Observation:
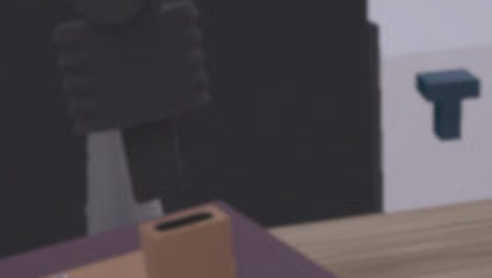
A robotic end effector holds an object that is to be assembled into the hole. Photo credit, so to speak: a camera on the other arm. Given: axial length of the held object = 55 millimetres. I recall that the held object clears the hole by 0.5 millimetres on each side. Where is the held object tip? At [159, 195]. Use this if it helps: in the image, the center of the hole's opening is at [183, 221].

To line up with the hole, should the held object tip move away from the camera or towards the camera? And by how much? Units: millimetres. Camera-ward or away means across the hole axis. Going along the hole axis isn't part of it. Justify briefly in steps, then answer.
Tip at [159, 195], hole at [183, 221]
Gap along the axis ≈ 2.3 mm
Pushed straight in, it lands at [161, 205]
Its miss has a component of 19.1 px away from the camera
Scale that way ≈ 1.64 px/mm
Offset = 19.1 / 1.64 = 11.6 mm
=> 11.6 mm towards
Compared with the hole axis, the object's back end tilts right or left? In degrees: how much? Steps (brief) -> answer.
Tip at [159, 195]
30 mm back along its center line: [135, 66]
If it were straight, that would be at [141, 65]
The difference has a component of 6.4 px left
At about 4.69 px/mm, that's 6.4 / 4.69 = 1.4 mm
Its back end leans asin(1.4 / 30) = 3° that way, so its tip points right
=> 3° left
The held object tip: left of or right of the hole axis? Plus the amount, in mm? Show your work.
Tip at [159, 195], hole at [183, 221]
Gap along the axis ≈ 2.3 mm
Pushed straight in, it lands at [161, 205]
Its miss has a component of 20.4 px left
Scale that way ≈ 4.5 px/mm
Offset = 20.4 / 4.5 = 4.5 mm
=> 4.5 mm left
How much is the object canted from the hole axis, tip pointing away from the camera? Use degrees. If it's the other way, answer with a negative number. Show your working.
If it were straight, the object would be seen about 70° from end-on
It's seen about 70° from end-on
Its back end leans 70 - 70 = 0°
=> 0
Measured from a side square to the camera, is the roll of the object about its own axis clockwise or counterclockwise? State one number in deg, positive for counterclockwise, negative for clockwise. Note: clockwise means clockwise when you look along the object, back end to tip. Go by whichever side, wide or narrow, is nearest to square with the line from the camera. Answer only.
18
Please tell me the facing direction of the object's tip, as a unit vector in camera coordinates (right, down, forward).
[0.14, 0.92, 0.37]
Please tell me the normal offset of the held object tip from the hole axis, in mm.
12.5
